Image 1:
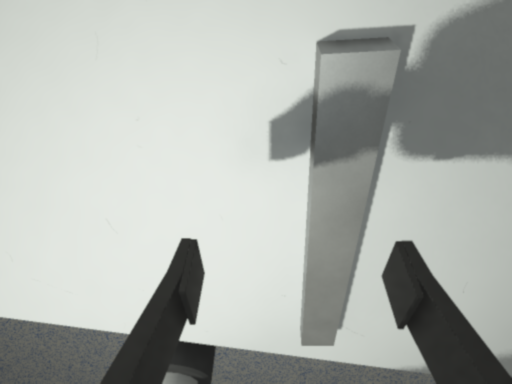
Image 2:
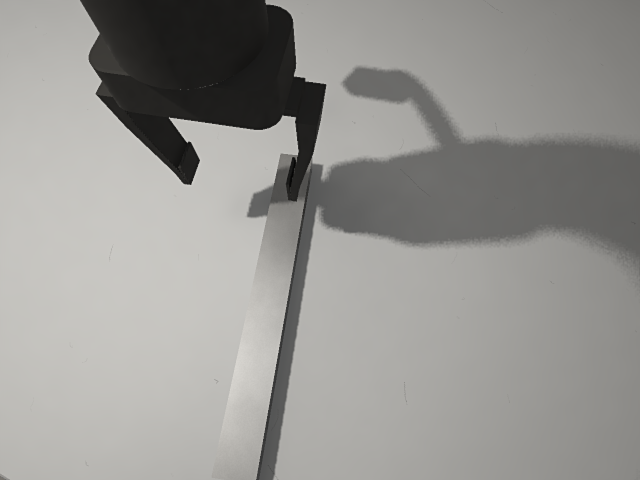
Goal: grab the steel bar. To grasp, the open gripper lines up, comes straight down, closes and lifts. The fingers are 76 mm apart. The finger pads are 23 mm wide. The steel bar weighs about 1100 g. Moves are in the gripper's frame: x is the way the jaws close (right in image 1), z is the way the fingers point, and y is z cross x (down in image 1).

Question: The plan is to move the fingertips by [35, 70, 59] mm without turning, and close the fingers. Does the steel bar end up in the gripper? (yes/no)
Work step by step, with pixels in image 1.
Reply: Open fingertips: [279, 249] and [390, 250]
Their height above the table: 8 mm
Way in: clear.
The fingers overlap it by 9 mm from their tips.
Width at the pads: 31 mm
Once gripped, the pads press on it head-on.
Weight: about 1100 g
Center of mass: [328, 250], 1 mm horizontally from the middle of where it's gripped
The pads can hold that.
Answer: yes

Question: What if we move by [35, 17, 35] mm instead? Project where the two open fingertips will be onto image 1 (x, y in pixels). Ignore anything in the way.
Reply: [282, 223] and [429, 224]

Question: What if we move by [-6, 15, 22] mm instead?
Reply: [200, 238] and [353, 239]
